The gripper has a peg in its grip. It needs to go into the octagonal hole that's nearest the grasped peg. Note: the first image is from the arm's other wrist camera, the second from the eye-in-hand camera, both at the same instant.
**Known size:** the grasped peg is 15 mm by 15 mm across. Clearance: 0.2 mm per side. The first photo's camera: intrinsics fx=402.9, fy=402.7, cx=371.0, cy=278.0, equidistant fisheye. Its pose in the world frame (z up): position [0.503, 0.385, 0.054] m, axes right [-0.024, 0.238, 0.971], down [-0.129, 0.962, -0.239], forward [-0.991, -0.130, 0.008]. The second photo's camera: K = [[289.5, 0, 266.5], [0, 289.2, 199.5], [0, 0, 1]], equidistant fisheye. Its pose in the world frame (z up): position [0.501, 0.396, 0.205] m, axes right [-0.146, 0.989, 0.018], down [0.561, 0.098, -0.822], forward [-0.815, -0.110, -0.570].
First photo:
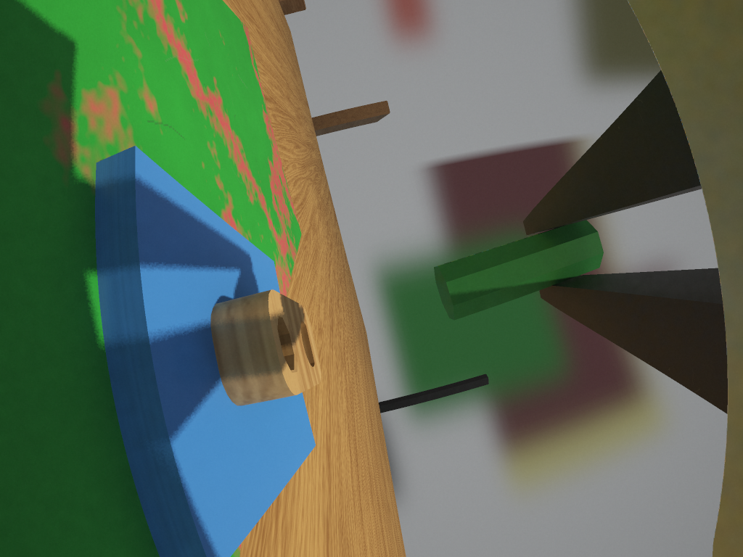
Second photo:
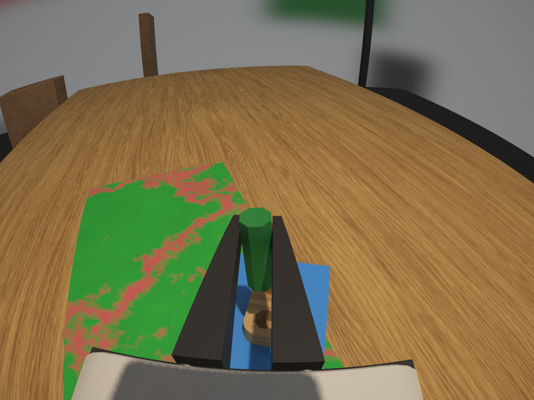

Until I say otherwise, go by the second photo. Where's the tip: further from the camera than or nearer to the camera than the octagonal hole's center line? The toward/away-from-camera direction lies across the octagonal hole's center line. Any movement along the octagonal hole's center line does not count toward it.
nearer
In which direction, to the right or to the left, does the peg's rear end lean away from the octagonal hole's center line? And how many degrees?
left, 3.6°
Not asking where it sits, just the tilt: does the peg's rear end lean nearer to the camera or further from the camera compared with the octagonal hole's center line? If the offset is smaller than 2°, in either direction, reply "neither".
neither
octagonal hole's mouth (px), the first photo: (288, 342)
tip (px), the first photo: (443, 293)
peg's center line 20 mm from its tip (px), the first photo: (509, 271)
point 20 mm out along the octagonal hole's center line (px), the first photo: (357, 326)
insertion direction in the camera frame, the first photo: [-0.97, 0.24, -0.01]
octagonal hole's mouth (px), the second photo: (265, 318)
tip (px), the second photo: (261, 281)
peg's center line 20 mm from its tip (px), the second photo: (258, 257)
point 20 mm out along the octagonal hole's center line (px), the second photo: (266, 302)
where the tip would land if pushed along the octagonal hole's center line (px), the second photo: (260, 321)
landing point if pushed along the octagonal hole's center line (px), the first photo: (283, 332)
